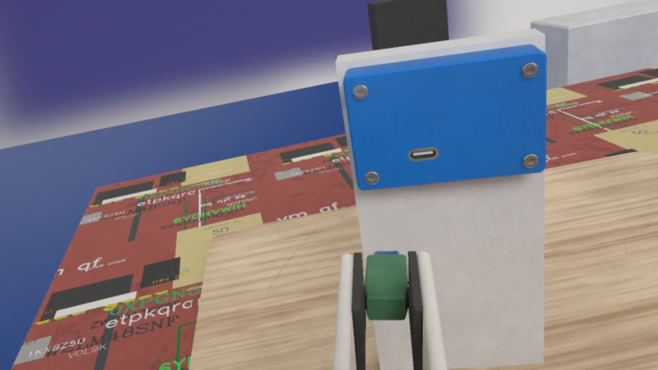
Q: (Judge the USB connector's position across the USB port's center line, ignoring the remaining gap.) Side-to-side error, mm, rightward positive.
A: -15 mm
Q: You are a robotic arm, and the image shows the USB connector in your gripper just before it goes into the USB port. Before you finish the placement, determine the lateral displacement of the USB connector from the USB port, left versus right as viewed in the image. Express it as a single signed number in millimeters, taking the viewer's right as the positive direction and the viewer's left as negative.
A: -15 mm
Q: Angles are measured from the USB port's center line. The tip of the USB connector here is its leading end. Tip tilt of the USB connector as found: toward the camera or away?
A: As found, the tip is tilted 5° away from the camera.
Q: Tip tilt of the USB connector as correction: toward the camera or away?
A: As correction, the tip should be tilted 5° toward the camera.
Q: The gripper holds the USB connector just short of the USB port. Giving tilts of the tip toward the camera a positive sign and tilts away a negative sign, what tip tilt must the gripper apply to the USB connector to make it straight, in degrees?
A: +5°
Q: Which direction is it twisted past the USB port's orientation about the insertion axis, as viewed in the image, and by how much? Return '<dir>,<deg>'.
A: clockwise,4
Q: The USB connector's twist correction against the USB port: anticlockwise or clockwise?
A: The twist correction is anticlockwise.
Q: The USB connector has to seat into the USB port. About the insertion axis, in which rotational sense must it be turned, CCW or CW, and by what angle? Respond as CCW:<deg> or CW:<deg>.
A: CCW:4
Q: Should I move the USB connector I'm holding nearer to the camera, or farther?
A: I should move it nearer.
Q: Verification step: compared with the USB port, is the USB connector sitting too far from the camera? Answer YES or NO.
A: YES
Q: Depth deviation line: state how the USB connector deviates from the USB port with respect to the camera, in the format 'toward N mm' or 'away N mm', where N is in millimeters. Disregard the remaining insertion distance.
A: away 22 mm
